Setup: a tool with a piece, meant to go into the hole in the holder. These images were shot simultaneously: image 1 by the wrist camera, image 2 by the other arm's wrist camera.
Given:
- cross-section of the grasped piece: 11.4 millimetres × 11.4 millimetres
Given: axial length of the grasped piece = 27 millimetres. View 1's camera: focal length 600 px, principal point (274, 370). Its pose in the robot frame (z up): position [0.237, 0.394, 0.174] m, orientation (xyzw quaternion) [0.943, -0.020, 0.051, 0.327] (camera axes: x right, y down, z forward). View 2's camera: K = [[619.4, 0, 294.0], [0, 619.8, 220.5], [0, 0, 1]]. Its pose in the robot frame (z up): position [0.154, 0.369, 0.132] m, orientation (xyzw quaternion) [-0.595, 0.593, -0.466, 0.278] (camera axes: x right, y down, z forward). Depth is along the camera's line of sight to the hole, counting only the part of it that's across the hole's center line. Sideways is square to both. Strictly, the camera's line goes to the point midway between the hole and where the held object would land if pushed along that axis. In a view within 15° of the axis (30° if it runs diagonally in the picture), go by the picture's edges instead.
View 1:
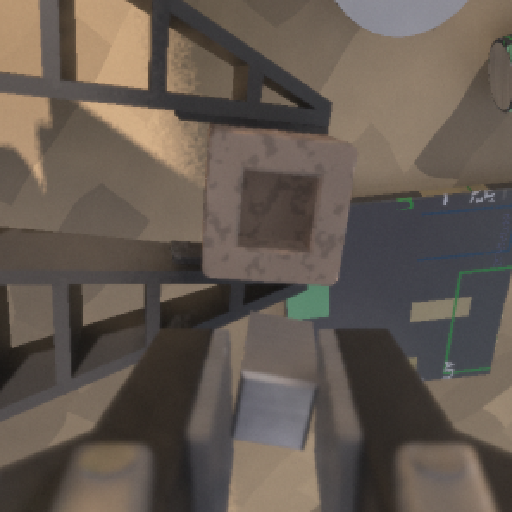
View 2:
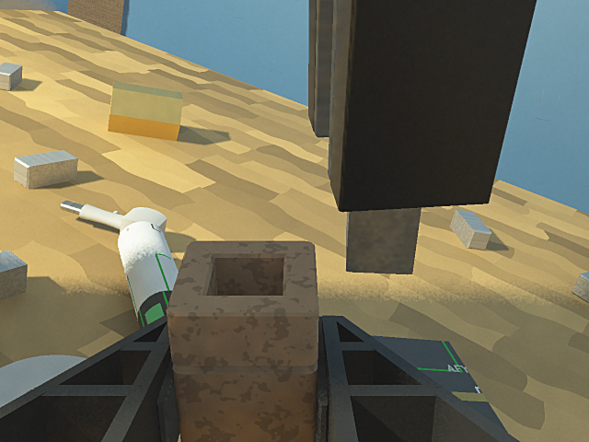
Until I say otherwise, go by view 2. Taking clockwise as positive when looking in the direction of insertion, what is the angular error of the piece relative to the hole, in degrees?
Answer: 4°

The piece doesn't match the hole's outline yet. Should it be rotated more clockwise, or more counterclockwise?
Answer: It should be rotated more counterclockwise.

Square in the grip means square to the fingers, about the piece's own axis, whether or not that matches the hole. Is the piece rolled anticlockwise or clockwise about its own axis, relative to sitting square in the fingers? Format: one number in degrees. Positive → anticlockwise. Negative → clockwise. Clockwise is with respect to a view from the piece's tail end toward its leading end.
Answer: -10

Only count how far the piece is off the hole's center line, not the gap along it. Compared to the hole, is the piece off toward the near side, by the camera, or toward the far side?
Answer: Toward the far side, 2.7 mm.

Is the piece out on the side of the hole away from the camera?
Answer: Yes

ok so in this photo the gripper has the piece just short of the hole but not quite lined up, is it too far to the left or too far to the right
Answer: too far to the right

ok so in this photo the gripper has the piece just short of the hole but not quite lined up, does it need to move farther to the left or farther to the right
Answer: farther to the left

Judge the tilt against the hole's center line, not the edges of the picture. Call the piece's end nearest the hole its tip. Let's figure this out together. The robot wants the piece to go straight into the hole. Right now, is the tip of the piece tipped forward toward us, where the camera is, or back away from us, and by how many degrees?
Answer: Back away from us, 7 degrees.

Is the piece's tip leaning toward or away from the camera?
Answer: It's leaning away from the camera.
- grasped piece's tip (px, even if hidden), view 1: (275, 343)
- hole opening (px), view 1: (277, 212)
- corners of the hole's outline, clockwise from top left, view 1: (243, 170), (319, 177), (309, 252), (237, 247)
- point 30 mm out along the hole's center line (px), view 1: (304, 256)
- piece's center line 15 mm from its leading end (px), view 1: (274, 377)
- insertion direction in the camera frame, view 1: [-0.11, -0.42, 0.90]
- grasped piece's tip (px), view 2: (377, 256)
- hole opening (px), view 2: (246, 273)
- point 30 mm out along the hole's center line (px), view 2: (240, 109)
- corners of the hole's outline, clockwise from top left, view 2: (214, 255), (283, 255), (282, 293), (205, 293)
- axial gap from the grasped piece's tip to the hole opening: 2.4 mm
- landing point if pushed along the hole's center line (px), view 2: (376, 267)
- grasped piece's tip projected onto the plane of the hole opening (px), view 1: (274, 338)
